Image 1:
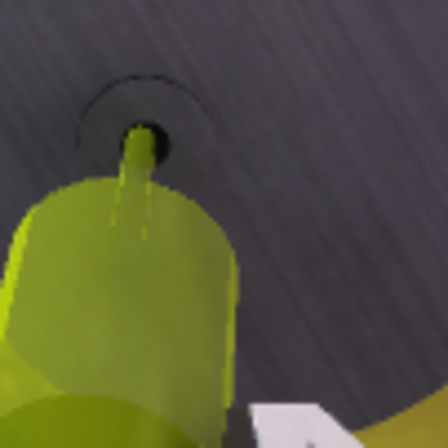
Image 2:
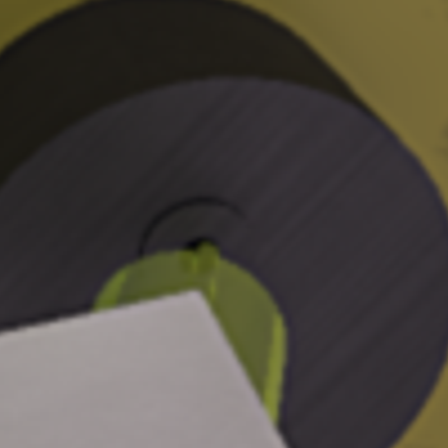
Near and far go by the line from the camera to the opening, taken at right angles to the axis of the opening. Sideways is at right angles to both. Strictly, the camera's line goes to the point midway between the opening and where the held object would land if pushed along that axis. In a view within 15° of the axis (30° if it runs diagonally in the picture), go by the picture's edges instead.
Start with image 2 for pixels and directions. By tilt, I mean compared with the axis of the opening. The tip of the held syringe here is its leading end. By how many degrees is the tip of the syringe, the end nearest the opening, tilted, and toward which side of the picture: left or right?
17° to the right
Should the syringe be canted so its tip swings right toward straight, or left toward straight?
Left
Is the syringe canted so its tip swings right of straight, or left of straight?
Right
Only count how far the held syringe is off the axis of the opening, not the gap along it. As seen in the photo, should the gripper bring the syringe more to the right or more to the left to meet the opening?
It should bring it more to the left.
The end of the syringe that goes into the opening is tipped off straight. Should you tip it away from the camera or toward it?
toward
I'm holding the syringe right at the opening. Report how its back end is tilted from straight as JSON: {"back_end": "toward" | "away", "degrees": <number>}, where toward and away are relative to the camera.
{"back_end": "toward", "degrees": 11}
